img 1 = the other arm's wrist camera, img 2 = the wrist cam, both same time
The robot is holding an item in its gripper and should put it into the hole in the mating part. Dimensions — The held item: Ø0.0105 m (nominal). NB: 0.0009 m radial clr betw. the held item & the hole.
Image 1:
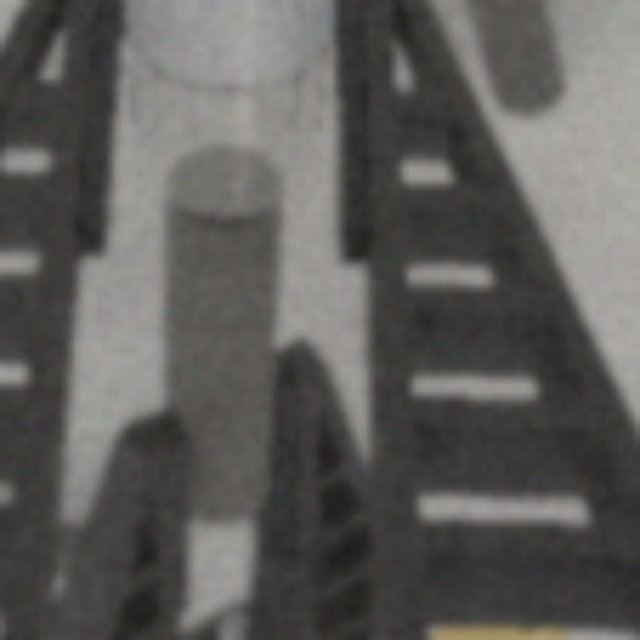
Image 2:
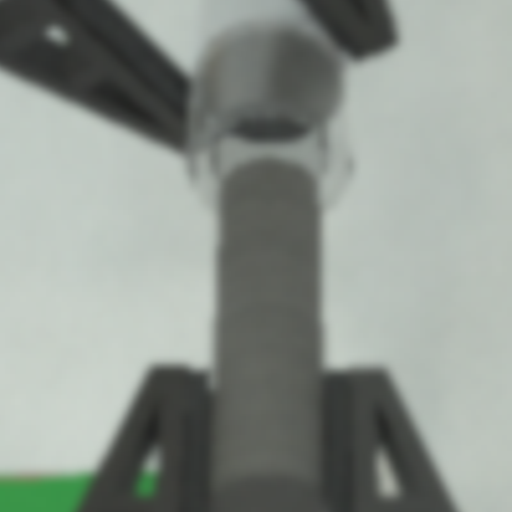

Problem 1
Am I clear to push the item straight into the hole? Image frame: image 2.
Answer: Yes. It's lined up and straight, so slide it straight in.
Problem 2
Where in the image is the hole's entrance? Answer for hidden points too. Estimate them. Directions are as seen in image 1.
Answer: x=226, y=145
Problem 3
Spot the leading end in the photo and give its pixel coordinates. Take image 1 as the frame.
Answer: x=224, y=184
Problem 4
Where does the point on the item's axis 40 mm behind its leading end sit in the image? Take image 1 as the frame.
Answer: x=216, y=472
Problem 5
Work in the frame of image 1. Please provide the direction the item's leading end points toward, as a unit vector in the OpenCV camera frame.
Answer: [0.02, -0.77, -0.64]
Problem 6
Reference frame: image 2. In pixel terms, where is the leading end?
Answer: x=269, y=197
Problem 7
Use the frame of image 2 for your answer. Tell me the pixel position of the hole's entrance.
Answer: x=269, y=167
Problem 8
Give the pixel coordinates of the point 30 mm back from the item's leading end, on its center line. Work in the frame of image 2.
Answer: x=268, y=413
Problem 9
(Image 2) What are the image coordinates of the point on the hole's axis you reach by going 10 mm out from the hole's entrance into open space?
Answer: x=269, y=232
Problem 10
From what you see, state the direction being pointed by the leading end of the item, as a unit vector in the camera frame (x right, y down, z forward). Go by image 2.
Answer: [0.01, -0.75, 0.66]
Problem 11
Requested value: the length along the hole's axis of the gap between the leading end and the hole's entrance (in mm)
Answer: 4.7 mm
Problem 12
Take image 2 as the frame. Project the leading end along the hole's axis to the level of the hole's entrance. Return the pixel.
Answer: x=269, y=167
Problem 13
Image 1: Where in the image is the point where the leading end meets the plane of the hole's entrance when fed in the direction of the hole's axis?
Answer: x=226, y=145
